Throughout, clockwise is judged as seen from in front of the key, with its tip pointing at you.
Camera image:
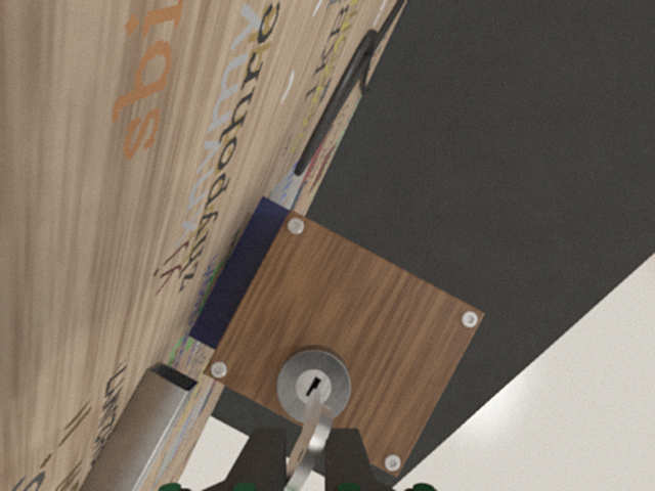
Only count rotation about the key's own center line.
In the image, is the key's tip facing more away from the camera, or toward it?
Away

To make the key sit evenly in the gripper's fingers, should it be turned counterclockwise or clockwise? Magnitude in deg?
Clockwise, 28 degrees

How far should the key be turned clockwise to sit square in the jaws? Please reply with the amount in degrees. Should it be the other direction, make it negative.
28
